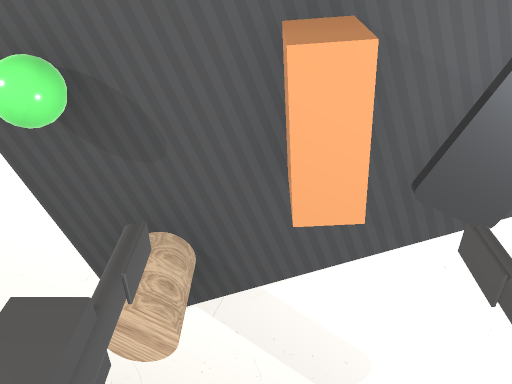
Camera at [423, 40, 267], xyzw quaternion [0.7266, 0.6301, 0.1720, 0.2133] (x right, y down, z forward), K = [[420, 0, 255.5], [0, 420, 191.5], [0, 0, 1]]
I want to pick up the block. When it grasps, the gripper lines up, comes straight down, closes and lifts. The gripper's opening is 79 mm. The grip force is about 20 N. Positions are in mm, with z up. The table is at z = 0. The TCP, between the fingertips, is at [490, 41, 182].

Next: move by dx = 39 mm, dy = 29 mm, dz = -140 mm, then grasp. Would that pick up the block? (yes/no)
yes

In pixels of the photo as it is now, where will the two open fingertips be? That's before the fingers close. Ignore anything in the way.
[272, 134] and [409, 134]

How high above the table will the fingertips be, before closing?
43 mm
